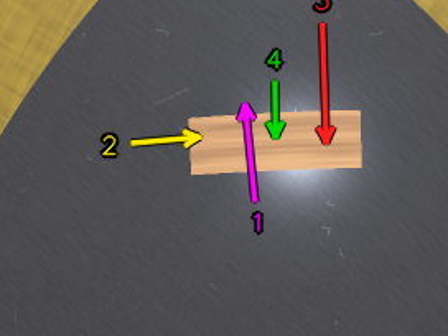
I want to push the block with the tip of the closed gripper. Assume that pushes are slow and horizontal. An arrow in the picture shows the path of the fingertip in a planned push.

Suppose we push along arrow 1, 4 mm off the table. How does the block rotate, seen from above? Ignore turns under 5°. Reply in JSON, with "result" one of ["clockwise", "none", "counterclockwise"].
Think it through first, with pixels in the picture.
The push goes from (254, 200) to (245, 105).
In the picture, it goes mostly up.
The center of mass is at (275, 141).
The push's line passes left of the center of mass.
Pushing up, left of the center of mass, turns it clockwise.
Answer: {"result": "clockwise"}
